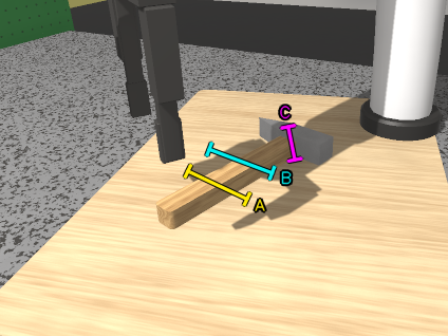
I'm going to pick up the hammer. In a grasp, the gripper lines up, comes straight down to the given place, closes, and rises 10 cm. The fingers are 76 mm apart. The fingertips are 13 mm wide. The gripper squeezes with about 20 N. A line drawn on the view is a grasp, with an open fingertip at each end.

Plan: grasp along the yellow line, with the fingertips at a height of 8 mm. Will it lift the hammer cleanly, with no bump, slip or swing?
No
